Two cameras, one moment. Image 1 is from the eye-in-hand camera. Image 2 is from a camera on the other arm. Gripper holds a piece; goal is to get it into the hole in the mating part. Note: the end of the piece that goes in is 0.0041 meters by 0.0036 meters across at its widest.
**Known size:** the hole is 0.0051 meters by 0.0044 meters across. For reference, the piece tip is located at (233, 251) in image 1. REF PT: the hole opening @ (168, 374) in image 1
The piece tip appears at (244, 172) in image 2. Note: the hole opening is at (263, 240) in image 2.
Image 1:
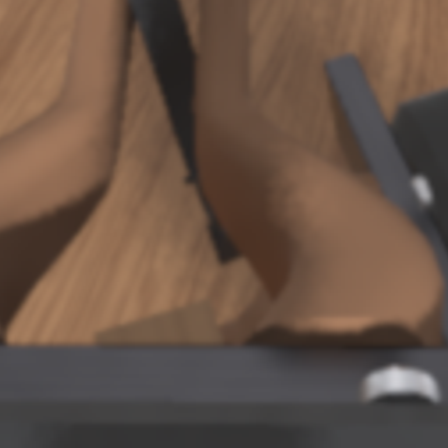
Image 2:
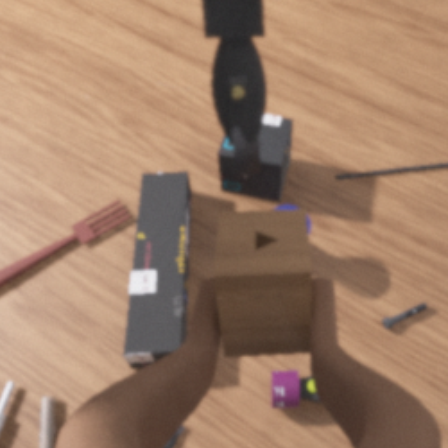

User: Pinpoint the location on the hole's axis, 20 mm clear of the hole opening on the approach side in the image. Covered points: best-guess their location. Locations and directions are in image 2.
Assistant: (258, 152)

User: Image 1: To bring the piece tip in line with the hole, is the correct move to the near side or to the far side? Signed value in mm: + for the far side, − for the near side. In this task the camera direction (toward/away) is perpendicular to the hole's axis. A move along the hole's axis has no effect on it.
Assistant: -0.2

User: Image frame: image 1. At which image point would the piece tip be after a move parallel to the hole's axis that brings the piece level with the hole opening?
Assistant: (234, 369)

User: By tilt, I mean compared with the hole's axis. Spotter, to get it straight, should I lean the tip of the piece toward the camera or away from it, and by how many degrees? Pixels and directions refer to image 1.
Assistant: Toward the camera, 3°

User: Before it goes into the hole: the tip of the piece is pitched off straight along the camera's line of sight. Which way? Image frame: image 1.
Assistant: Away from the lens

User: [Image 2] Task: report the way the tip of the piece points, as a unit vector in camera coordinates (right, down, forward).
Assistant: [0.01, 0.90, 0.43]

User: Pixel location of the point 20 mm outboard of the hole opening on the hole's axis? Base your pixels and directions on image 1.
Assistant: (163, 271)

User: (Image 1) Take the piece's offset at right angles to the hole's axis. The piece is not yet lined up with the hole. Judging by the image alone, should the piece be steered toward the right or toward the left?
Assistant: Toward the left

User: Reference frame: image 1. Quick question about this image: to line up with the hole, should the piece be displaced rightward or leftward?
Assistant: It should be displaced leftward.

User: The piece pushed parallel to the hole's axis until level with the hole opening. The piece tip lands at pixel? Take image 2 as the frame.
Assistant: (251, 276)

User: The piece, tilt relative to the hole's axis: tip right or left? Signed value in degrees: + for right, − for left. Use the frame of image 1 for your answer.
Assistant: +11

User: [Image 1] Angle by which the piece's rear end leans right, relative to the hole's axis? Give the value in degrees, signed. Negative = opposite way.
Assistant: -11

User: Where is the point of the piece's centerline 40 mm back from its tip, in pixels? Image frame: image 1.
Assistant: (158, 15)
